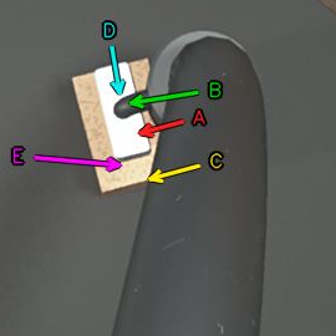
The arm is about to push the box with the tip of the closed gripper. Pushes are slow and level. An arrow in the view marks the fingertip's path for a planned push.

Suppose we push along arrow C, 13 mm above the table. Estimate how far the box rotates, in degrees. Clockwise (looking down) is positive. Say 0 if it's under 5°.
24
